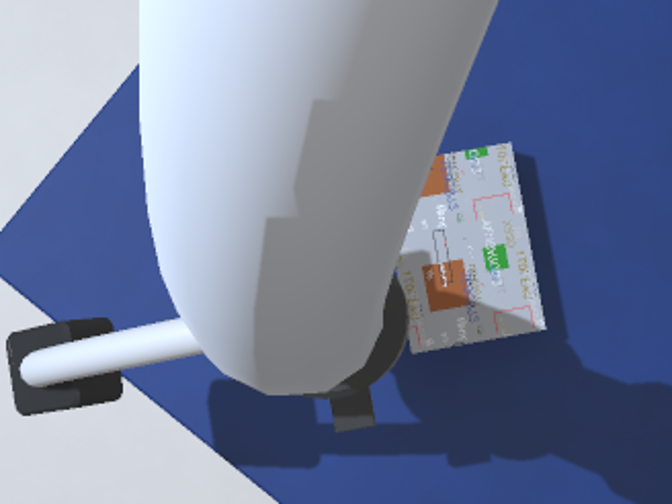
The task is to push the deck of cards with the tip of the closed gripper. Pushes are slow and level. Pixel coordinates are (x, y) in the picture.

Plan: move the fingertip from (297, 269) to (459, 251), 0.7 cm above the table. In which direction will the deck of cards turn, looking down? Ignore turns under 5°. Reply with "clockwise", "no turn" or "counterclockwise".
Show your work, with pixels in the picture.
In the picture, it goes mostly right.
The center of mass is at (461, 249).
The push's line passes through the center of mass.
Pushing right, through the center of mass, slides it with almost no turn.
Answer: no turn
